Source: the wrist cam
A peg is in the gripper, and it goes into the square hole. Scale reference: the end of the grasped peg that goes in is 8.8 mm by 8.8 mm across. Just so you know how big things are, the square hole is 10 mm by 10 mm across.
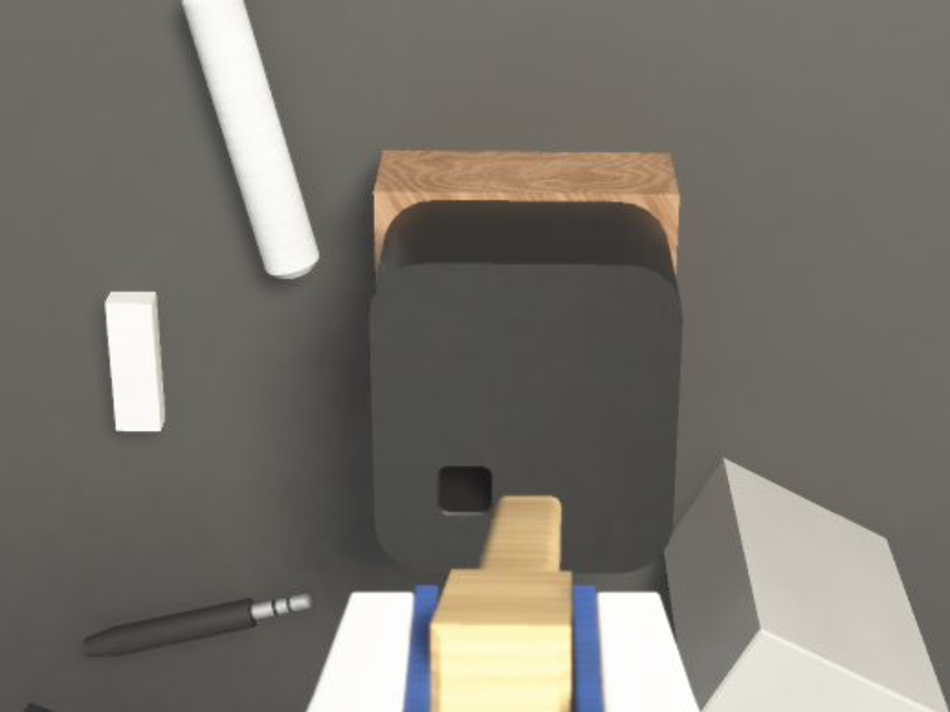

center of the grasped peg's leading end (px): [528, 527]
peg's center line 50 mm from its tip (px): [515, 607]
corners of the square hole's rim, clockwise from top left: [438, 467], [491, 468], [490, 513], [439, 513]
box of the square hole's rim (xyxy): [438, 467, 491, 513]
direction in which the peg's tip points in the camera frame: [0.03, 0.00, 1.00]
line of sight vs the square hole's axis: 30°
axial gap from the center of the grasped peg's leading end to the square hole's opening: 83 mm
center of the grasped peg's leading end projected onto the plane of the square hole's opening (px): [527, 285]
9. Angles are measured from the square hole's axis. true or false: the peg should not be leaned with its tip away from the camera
true
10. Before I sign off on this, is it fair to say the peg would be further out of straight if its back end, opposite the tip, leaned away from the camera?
No
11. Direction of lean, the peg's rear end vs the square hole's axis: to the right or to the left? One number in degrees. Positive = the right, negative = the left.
-3
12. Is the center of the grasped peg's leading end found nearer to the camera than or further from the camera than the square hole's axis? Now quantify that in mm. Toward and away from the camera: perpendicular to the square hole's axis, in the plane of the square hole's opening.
nearer, 43 mm
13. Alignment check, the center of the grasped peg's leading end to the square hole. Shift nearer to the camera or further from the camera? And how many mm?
further, 43 mm
